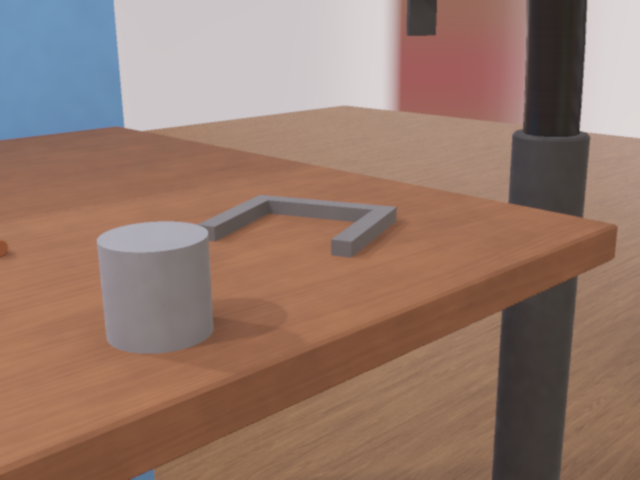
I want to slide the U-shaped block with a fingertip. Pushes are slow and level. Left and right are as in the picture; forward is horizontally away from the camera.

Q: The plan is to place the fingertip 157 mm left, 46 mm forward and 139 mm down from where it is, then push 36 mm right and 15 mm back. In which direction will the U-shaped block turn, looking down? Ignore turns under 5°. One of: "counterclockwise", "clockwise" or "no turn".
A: no turn
